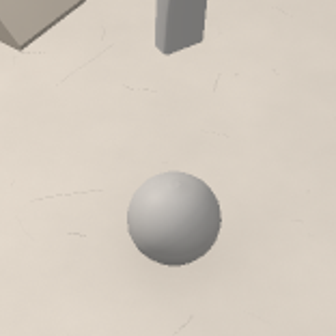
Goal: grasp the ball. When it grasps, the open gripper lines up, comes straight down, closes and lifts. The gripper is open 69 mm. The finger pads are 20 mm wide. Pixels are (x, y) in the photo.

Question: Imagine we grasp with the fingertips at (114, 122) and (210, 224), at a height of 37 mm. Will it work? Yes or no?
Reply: No
